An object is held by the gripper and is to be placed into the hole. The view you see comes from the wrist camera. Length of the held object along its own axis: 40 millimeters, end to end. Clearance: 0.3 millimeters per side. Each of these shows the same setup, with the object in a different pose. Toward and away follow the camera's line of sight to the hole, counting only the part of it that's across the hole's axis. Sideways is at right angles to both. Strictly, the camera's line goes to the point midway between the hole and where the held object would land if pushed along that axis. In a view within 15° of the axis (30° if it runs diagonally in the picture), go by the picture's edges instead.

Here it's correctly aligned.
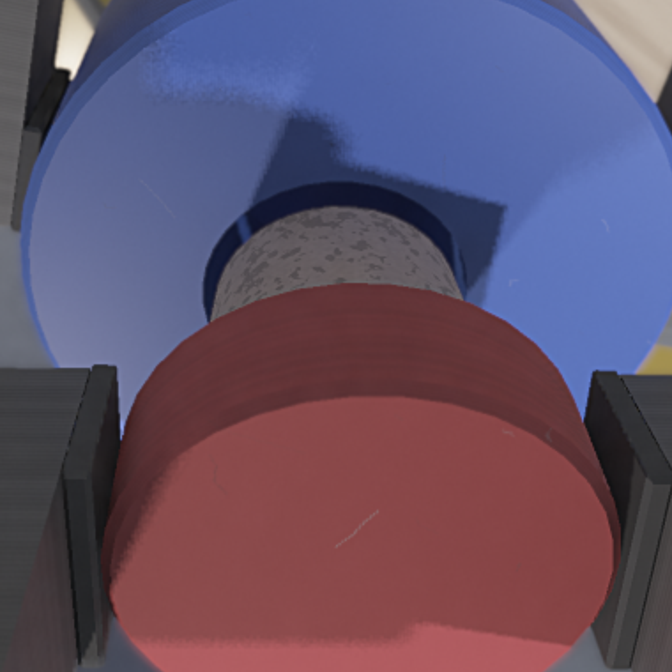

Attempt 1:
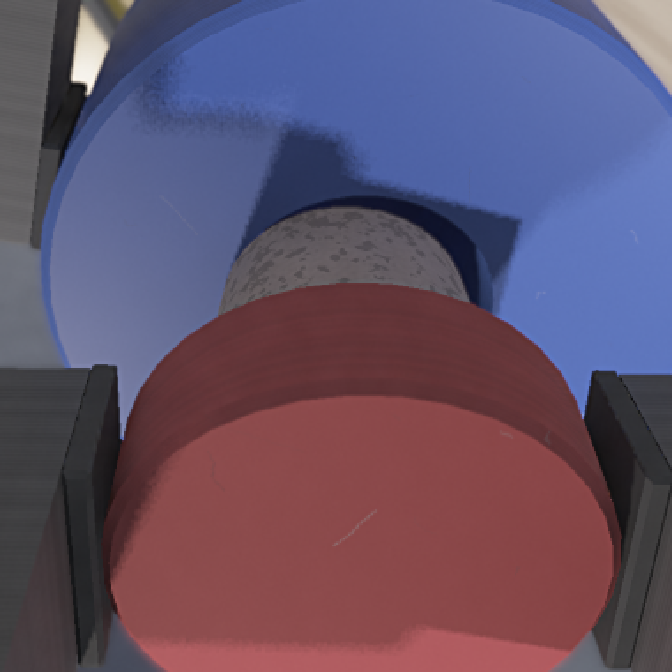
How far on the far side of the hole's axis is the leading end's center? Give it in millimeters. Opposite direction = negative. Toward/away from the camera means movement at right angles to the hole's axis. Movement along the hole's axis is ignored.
-0.8

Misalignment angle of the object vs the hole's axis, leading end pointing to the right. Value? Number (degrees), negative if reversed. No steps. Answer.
1

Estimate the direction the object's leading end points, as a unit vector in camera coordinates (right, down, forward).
[0.01, -0.49, 0.87]

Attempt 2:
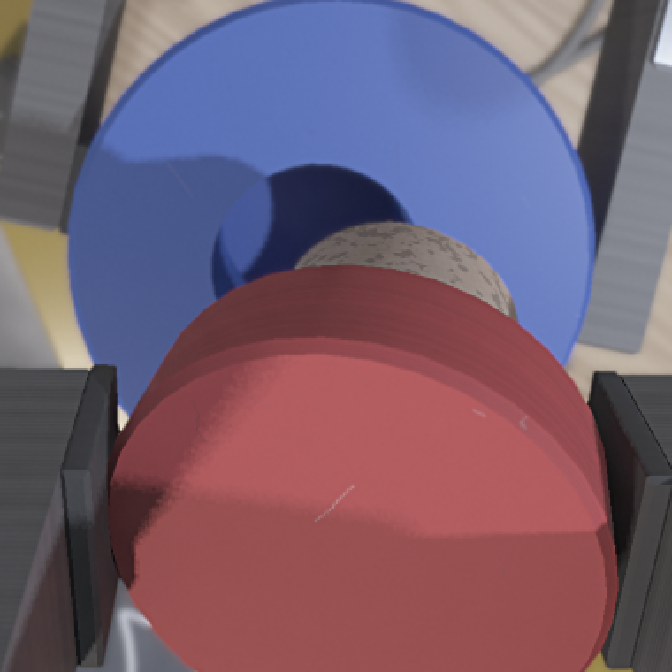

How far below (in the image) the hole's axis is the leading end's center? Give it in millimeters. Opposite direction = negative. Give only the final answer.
-0.3

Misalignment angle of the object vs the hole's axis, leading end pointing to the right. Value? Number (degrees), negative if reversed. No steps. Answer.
14

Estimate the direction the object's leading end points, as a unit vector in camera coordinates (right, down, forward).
[0.23, -0.38, 0.90]

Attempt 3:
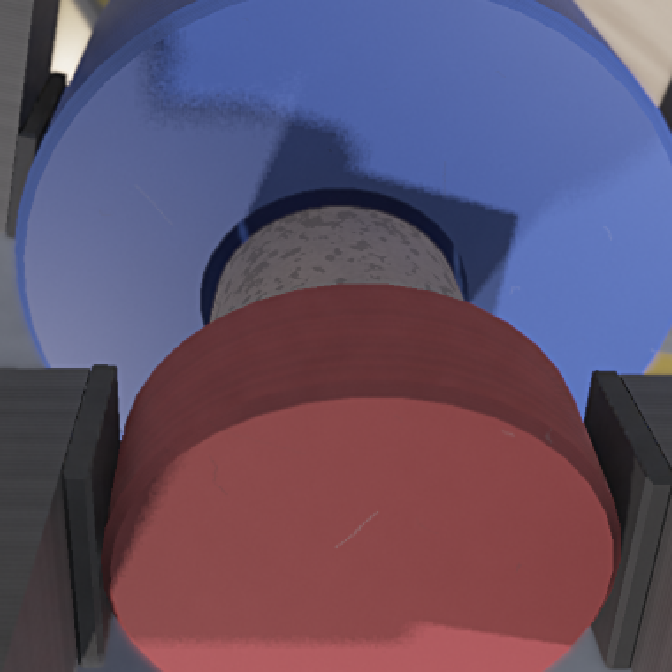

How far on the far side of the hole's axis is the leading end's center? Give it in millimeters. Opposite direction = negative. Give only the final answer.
0.1

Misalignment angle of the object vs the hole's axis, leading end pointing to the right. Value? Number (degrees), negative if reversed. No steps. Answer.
0

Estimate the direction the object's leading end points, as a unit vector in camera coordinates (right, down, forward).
[-0.01, -0.49, 0.87]

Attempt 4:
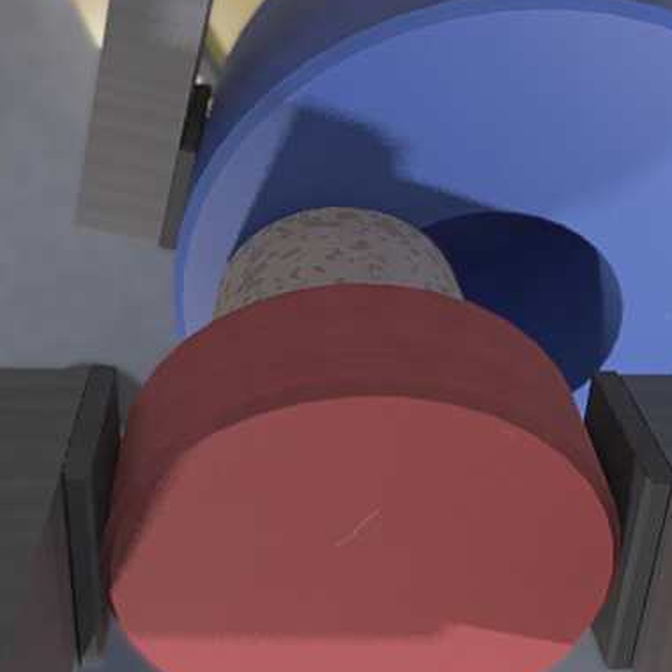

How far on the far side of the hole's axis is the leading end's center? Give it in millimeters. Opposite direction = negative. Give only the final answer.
-5.4

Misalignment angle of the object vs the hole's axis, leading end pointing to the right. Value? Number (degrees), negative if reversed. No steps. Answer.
-3

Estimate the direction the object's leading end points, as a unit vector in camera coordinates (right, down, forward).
[-0.01, -0.49, 0.87]

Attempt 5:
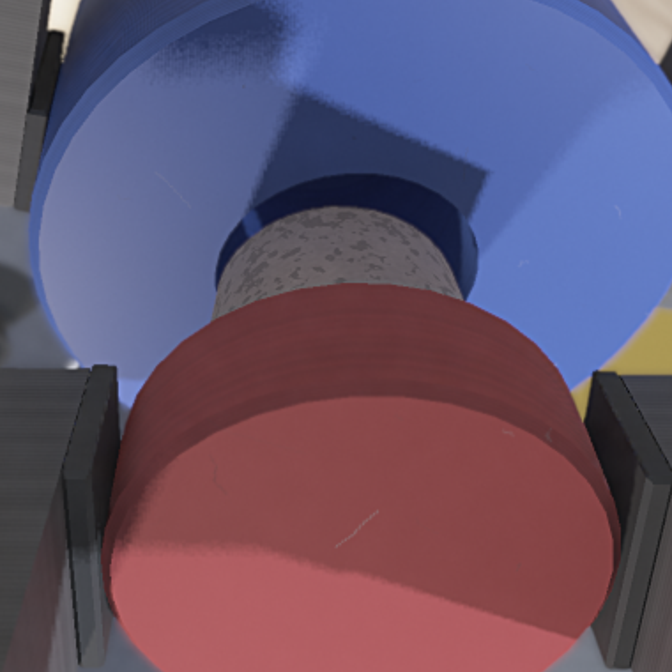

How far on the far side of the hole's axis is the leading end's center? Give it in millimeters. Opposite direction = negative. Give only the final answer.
1.1

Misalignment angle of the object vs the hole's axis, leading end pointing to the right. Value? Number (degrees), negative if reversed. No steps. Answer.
2

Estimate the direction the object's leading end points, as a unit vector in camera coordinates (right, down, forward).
[-0.01, -0.49, 0.87]

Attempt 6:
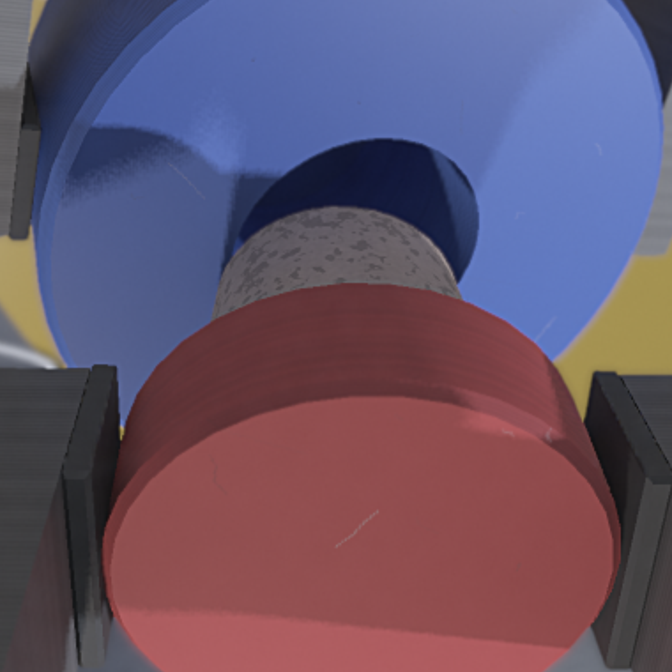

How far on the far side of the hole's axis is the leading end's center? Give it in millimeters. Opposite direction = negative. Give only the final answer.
1.7

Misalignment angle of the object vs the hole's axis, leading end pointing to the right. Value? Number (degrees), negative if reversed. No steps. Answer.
13

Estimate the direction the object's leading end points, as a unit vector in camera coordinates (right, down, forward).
[-0.01, -0.49, 0.87]

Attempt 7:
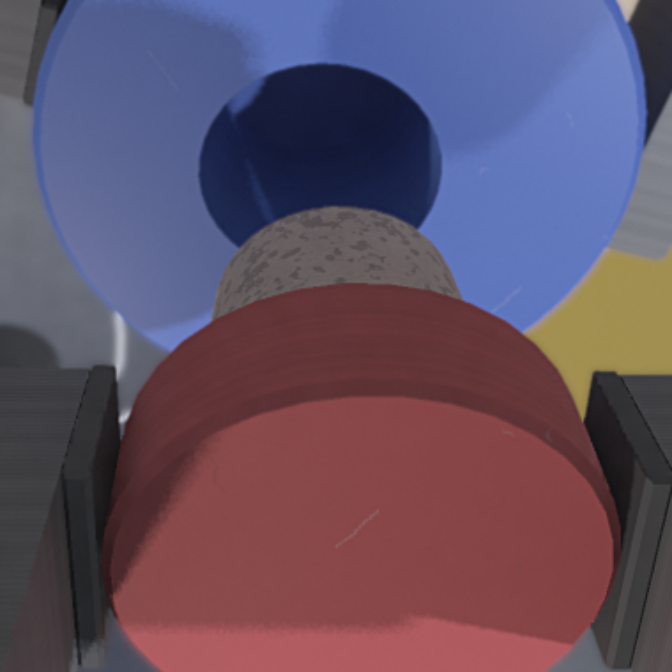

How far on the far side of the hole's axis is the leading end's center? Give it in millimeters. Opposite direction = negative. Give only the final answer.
8.1

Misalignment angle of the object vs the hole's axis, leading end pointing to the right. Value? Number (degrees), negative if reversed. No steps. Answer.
0

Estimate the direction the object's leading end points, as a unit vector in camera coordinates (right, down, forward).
[-0.01, -0.49, 0.87]
